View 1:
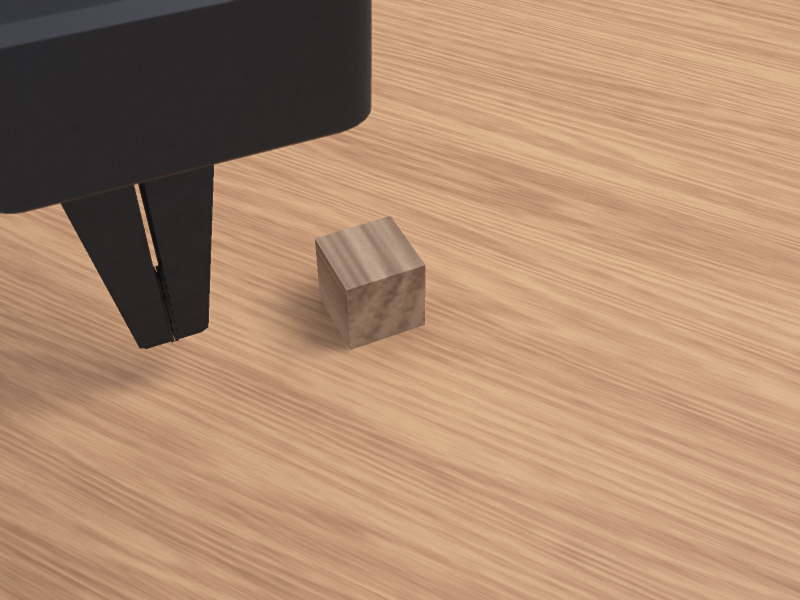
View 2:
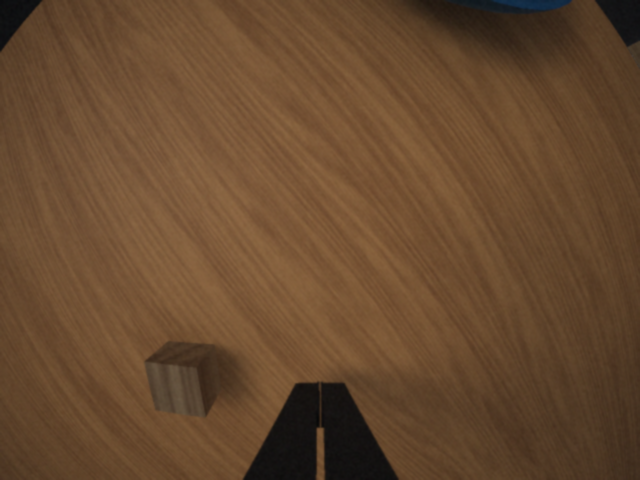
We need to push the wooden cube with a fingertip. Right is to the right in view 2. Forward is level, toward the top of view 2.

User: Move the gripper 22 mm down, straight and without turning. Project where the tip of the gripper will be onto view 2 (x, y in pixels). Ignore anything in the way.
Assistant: (319, 360)

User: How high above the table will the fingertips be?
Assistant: -7 mm

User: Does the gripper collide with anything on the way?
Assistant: Yes.

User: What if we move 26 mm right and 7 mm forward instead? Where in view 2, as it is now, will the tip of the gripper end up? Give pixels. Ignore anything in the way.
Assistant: (398, 368)

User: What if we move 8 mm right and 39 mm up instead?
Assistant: (353, 466)
